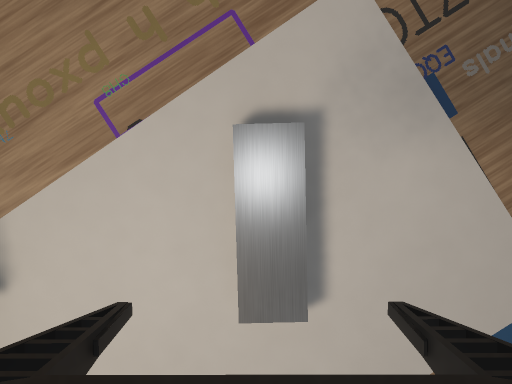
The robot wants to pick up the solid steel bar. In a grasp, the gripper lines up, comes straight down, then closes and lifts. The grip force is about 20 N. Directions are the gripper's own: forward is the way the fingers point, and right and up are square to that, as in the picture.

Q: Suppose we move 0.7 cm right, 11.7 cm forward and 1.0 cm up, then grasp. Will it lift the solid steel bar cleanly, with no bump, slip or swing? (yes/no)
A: no

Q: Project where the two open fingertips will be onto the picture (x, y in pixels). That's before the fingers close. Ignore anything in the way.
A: [199, 226] and [341, 226]
